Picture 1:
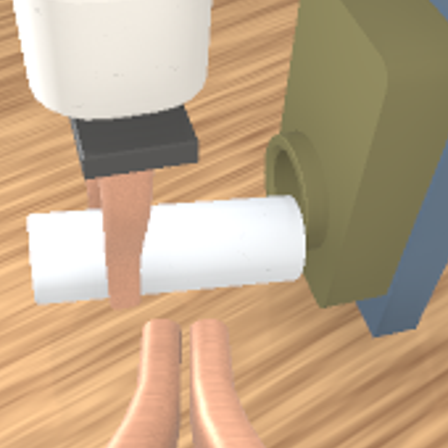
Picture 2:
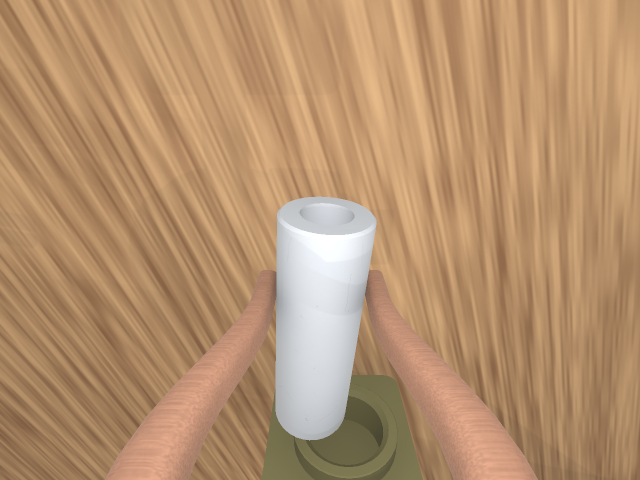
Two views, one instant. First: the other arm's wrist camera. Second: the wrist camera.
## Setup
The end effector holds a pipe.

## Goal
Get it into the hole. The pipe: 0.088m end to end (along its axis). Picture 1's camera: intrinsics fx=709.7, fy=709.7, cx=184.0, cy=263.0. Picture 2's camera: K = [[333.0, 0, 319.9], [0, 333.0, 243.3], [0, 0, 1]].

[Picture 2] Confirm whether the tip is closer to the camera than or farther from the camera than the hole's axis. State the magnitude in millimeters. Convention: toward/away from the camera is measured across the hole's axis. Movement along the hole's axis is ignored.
7 mm farther
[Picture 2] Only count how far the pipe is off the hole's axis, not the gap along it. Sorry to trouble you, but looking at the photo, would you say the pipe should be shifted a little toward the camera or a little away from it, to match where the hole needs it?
toward
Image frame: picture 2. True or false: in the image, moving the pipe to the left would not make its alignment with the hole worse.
False
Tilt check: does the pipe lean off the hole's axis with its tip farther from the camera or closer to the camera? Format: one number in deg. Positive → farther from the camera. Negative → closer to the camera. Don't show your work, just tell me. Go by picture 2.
4.1
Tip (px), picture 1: (290, 237)
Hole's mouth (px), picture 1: (283, 194)
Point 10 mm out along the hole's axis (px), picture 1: (256, 199)
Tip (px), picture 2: (310, 405)
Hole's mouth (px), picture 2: (345, 423)
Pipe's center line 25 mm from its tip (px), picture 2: (314, 363)
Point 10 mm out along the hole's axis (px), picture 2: (345, 405)
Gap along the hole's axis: 2 mm
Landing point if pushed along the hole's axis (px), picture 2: (310, 408)
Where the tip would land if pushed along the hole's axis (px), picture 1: (294, 237)
